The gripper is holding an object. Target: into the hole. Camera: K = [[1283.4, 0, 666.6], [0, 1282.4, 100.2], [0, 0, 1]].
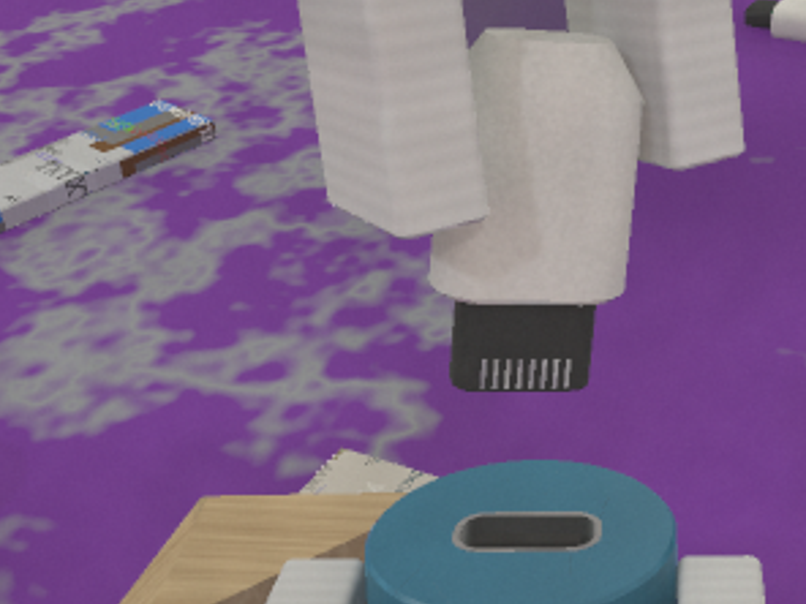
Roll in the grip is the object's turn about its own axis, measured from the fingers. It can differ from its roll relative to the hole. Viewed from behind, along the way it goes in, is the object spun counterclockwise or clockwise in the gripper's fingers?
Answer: clockwise
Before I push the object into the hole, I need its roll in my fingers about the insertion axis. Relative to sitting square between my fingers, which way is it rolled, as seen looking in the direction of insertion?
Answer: Clockwise
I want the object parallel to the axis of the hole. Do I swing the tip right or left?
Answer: Right
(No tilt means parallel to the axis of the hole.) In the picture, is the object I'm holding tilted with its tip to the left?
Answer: Yes
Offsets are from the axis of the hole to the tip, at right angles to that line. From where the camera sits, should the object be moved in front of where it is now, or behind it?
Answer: behind
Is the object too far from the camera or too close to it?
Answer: Too close to the camera, by 1.9 mm.
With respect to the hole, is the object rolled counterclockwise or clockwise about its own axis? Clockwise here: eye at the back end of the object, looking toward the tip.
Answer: Counterclockwise
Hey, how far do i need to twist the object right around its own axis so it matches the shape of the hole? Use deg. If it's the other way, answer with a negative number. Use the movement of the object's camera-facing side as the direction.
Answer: -15
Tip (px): (518, 379)
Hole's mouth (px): (527, 531)
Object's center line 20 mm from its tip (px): (533, 210)
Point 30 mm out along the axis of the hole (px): (519, 288)
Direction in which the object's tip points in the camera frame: [-0.10, 0.98, 0.18]
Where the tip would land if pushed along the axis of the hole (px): (524, 539)
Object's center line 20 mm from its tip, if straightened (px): (513, 209)
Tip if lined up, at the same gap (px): (522, 372)
